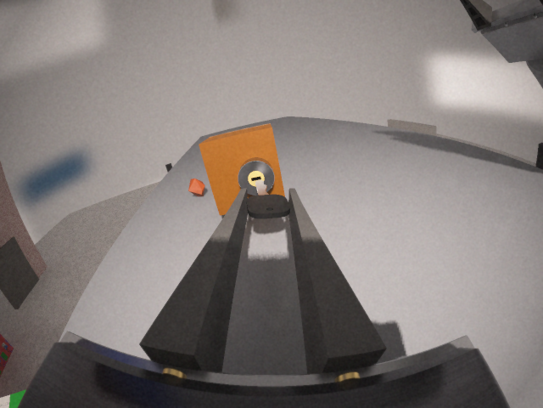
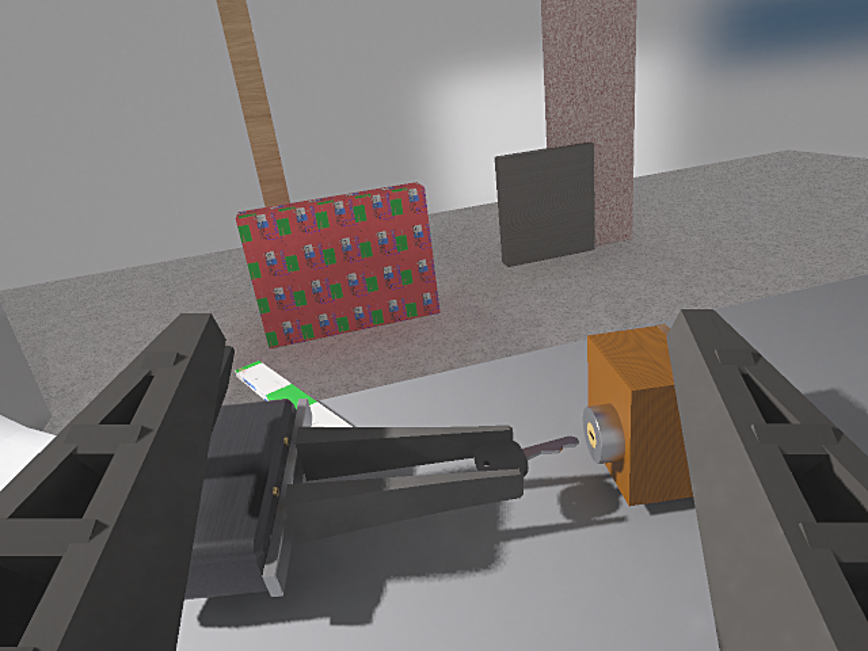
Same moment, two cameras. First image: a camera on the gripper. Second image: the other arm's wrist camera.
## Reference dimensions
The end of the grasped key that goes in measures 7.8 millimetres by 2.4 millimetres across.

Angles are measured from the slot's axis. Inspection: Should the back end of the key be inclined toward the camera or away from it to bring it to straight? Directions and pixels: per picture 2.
The back end should be inclined 3° away from the camera.
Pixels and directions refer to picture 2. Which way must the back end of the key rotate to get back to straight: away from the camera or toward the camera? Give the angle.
Away from the camera, 3°
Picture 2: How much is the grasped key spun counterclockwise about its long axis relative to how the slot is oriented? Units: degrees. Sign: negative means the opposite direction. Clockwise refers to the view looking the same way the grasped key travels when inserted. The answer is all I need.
-11
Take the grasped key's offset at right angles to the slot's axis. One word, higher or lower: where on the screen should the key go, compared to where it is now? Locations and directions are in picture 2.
higher
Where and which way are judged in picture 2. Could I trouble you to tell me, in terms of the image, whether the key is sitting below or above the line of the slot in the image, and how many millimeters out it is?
Below, 2 mm
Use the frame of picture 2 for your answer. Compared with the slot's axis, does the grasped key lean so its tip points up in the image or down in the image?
up
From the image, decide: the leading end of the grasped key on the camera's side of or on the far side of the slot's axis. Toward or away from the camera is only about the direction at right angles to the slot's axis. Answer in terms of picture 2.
camera's side
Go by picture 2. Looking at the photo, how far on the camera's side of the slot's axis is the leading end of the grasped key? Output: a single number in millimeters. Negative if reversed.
2
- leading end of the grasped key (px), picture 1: [259, 181]
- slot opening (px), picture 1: [256, 178]
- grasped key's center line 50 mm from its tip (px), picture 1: [269, 210]
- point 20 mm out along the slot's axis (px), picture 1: [255, 186]
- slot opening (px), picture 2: [591, 435]
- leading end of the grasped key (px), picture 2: [577, 440]
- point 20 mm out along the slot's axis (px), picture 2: [555, 440]
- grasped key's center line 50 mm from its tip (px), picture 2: [489, 465]
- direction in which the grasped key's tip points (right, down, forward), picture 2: [0.97, -0.24, 0.10]
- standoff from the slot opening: 9 mm
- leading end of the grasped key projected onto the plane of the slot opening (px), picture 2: [593, 438]
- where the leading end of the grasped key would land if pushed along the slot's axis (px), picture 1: [259, 178]
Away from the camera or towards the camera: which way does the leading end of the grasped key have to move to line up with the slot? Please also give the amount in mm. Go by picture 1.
away, 1 mm
